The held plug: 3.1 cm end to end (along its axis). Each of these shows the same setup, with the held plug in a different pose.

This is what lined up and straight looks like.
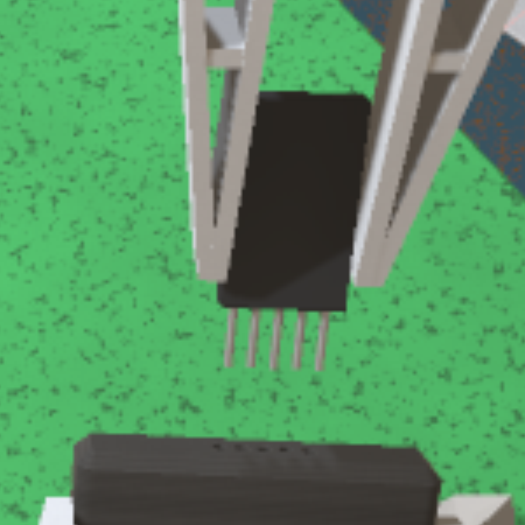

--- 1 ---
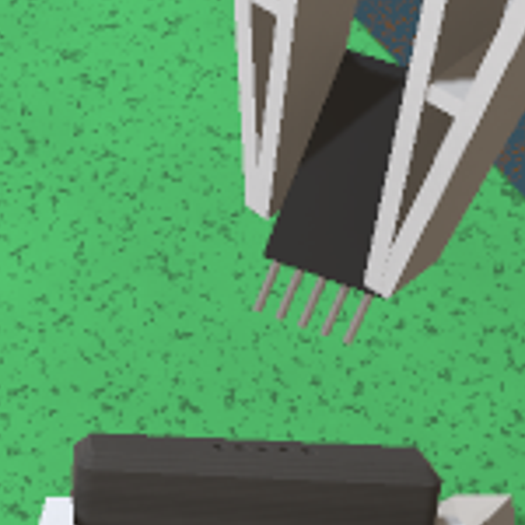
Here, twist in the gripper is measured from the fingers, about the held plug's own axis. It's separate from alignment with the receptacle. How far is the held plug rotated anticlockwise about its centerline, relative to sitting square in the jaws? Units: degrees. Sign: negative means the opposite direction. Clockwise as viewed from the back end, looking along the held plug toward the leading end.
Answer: 29
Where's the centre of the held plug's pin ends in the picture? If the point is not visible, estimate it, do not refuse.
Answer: (302, 325)
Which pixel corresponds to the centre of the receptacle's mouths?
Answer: (264, 448)
